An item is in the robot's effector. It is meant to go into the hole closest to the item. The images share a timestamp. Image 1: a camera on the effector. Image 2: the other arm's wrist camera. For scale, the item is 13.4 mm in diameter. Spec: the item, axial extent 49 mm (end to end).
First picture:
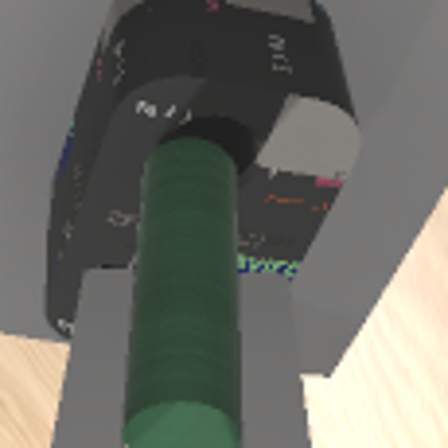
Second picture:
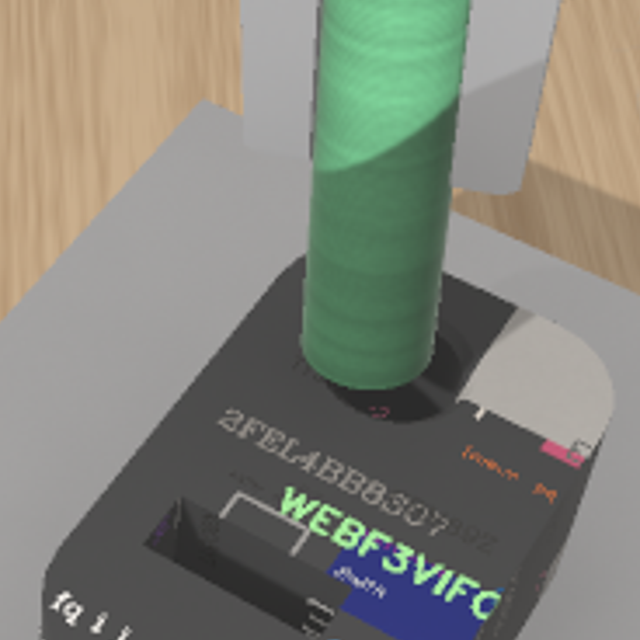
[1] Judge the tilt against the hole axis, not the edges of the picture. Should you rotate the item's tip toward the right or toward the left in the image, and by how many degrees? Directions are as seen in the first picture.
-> Toward the left, 4.1°
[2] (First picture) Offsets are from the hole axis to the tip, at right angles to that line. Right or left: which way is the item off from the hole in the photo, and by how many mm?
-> Left, 3 mm
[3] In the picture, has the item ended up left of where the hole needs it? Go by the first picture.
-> Yes
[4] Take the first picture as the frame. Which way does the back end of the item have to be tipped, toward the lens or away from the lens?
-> Away from the lens
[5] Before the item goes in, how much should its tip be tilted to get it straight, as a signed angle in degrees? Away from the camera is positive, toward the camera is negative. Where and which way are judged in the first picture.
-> -5.8°
